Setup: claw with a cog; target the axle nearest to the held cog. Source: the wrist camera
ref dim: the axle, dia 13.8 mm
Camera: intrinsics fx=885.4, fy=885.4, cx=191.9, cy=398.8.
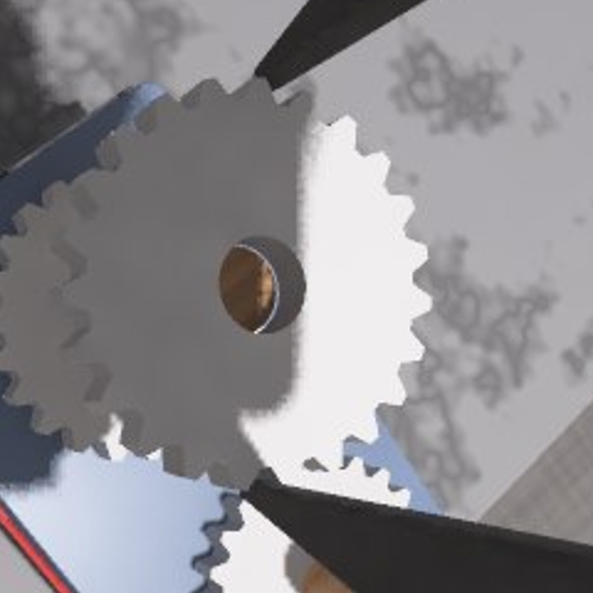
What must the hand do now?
It's lined up and straight, so push it straight on.

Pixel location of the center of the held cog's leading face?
x=237, y=291

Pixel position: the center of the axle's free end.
x=236, y=291

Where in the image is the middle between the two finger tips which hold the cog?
x=256, y=284

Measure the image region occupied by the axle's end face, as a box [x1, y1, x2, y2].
[195, 246, 276, 335]

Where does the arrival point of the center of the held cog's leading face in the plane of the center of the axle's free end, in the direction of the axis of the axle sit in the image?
x=236, y=291

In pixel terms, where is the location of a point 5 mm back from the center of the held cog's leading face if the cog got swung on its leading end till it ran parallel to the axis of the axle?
x=252, y=287

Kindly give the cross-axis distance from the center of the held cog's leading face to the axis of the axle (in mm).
0.0
